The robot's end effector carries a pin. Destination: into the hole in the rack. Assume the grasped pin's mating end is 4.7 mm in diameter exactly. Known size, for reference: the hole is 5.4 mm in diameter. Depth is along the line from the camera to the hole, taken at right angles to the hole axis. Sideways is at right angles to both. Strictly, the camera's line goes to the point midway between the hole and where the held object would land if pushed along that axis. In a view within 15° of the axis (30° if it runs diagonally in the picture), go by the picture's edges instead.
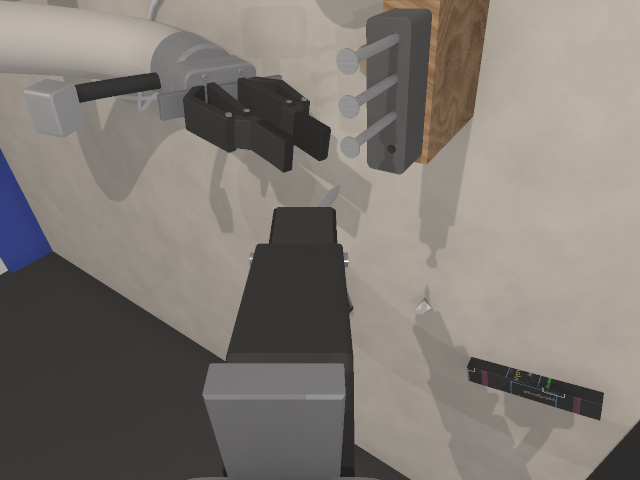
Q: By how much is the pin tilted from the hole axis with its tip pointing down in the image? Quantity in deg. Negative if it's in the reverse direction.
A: -9.4
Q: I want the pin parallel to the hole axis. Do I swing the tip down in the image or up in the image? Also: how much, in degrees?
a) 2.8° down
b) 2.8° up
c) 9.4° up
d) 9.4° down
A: d
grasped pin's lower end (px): (339, 185)
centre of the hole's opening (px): (391, 149)
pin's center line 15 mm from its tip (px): (326, 202)
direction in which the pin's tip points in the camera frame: [0.41, -0.62, 0.67]
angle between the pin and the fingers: 24.8°
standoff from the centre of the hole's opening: 53 mm
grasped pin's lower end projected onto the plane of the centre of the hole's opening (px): (388, 144)
